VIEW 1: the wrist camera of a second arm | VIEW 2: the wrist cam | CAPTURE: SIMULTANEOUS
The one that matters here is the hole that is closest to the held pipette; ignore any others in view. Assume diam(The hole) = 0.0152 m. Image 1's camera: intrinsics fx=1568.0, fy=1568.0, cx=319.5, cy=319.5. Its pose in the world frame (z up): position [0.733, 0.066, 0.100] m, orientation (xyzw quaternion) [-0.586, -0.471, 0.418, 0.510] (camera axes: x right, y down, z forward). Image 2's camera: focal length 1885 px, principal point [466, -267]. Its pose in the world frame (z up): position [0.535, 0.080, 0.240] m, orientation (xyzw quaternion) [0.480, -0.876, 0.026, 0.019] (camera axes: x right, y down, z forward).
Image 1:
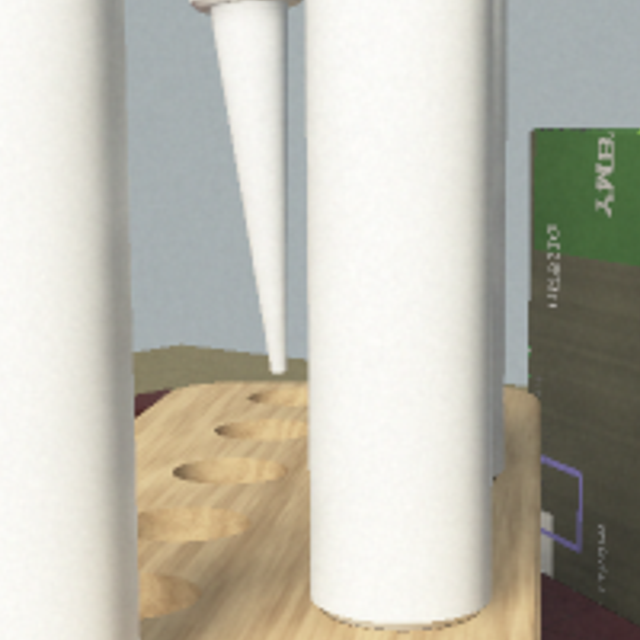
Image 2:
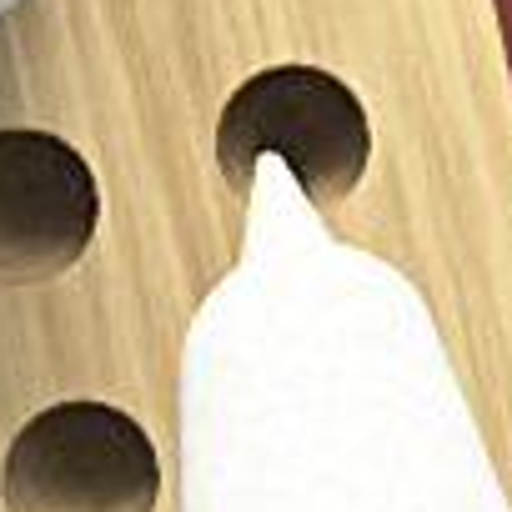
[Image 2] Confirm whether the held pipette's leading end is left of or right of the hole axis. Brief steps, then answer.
Tip at [269, 166], hole at [293, 141]
Gap along the axis ≈ 8.6 mm
Pushed straight in, it lands at [273, 148]
Its miss has a component of 19.9 px left
Scale that way ≈ 10.29 px/mm
Offset = 19.9 / 10.29 = 1.9 mm
Final answer: Left
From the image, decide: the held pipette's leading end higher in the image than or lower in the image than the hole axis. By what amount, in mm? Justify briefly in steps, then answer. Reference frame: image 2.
Tip at [269, 166], hole at [293, 141]
Gap along the axis ≈ 8.6 mm
Pushed straight in, it lands at [273, 148]
Its miss has a component of 6.7 px down in the image
Scale that way ≈ 10.31 px/mm
Offset = 6.7 / 10.31 = 0.6 mm
Final answer: 0.6 mm lower
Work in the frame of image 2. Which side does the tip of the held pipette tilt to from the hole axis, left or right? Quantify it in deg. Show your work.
Tip at [269, 166]
50 mm back along its center line: [306, 352]
If it were straight, that would be at [234, 317]
The difference has a component of 72.5 px right
At about 15.08 px/mm, that's 72.5 / 15.08 = 4.8 mm
Its tail end leans asin(4.8 / 50) = 6° that way, so its tip points left
Final answer: 6 deg left
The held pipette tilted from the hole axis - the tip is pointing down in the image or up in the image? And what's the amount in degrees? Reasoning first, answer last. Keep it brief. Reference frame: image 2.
Tip at [269, 166]
50 mm back along its center line: [306, 352]
If it were straight, that would be at [234, 317]
The difference has a component of 37.2 px down in the image
At about 15.14 px/mm, that's 37.2 / 15.14 = 2.5 mm
Its tail end leans asin(2.5 / 50) = 3° that way, so its tip points up in the image
Final answer: 3 deg up
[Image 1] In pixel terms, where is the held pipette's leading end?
[279, 371]
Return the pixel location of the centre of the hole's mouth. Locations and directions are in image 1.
[266, 429]
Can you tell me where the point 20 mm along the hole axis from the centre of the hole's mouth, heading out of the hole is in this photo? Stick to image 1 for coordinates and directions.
[264, 294]
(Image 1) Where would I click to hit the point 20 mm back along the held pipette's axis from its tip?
[267, 235]
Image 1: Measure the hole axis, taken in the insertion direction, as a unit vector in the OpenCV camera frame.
[0.01, 0.99, 0.13]
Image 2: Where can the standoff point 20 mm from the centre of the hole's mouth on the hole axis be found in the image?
[285, 184]
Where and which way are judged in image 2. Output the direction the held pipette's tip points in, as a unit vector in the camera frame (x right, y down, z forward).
[-0.15, -0.02, 0.99]
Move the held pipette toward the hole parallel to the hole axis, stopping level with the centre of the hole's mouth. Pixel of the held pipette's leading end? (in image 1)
[279, 429]
